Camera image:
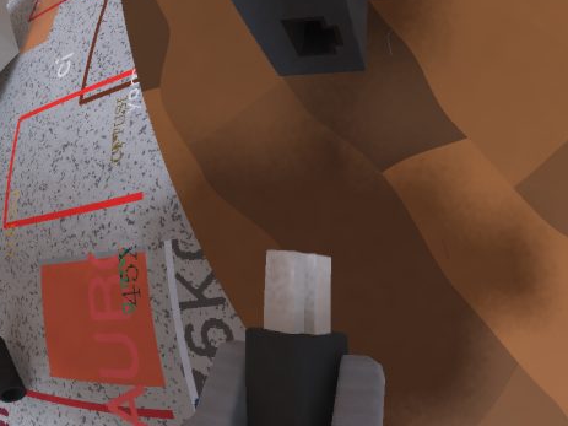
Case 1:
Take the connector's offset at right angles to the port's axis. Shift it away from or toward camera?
Toward

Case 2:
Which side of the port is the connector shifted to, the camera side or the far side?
The far side, 6 mm.

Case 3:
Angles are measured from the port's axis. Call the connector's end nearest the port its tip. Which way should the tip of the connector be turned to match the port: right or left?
Left

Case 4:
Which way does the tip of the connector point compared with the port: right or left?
Right
